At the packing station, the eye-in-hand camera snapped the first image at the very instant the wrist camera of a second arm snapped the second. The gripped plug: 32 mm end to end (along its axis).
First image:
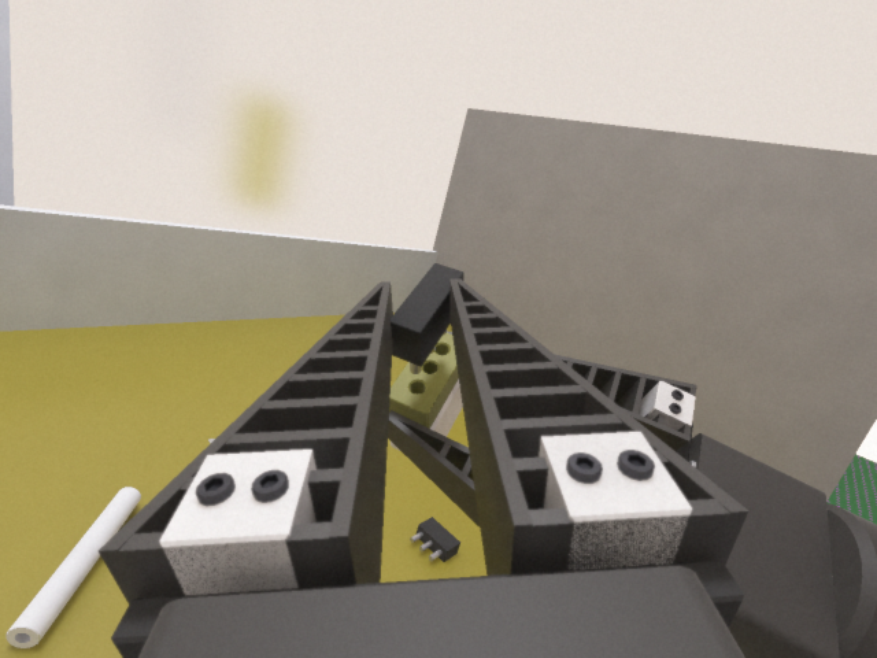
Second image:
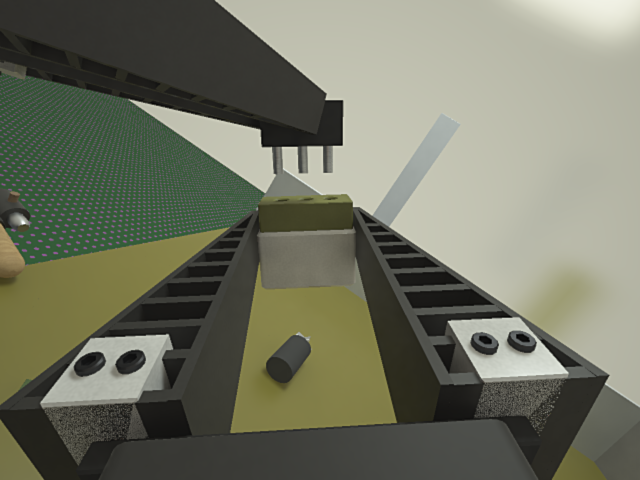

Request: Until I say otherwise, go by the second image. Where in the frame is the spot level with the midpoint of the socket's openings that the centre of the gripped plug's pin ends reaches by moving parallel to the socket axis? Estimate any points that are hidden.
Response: (304, 199)

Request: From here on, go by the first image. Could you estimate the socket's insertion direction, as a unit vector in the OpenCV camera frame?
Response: [0.00, 0.68, 0.74]

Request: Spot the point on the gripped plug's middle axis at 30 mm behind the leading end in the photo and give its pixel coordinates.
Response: (428, 298)

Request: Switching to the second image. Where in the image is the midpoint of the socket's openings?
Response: (305, 199)

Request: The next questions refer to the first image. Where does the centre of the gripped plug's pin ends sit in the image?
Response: (429, 349)

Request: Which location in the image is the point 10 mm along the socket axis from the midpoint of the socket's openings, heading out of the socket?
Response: (429, 352)

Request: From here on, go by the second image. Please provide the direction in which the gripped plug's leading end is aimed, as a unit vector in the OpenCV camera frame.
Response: [0.02, 0.95, 0.31]

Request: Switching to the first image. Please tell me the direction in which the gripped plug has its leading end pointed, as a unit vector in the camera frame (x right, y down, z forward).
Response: [0.00, 0.68, 0.73]

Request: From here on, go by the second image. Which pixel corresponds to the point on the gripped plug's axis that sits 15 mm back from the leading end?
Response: (302, 140)

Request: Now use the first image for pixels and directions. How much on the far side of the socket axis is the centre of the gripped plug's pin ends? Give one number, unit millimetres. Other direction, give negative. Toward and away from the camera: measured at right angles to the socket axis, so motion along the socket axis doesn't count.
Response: -0.5

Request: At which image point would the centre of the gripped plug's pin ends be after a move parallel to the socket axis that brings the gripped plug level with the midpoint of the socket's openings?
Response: (429, 368)

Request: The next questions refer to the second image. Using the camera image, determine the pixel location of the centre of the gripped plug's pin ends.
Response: (303, 173)

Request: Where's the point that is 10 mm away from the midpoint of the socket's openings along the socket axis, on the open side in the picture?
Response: (304, 178)

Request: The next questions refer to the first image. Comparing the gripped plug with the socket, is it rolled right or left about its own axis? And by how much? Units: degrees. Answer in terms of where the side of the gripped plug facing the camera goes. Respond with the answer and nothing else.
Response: 0 degrees

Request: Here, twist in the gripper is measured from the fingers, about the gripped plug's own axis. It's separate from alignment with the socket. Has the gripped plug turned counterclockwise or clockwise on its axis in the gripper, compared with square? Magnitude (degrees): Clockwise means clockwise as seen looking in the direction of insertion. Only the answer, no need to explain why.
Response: clockwise, 30 degrees

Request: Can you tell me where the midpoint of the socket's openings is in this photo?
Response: (430, 367)
